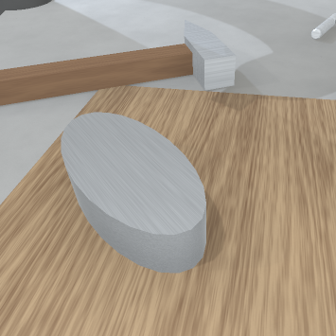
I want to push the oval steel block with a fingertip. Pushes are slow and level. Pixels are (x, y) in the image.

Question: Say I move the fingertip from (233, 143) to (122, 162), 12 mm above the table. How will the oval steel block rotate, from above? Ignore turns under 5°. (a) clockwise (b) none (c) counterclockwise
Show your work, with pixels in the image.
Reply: In the image, it goes mostly left.
The center of mass is at (129, 180).
The push's line passes above the center of mass.
Pushing left, above the center of mass, turns it counterclockwise.
Answer: c
